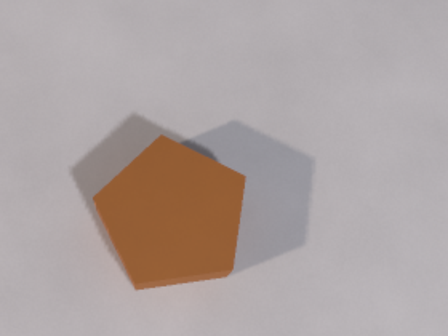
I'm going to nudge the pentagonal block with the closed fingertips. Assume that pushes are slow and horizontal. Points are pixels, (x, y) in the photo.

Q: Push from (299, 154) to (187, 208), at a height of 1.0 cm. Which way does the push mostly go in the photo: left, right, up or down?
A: left

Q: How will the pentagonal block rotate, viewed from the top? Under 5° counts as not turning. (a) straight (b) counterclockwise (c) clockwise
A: a
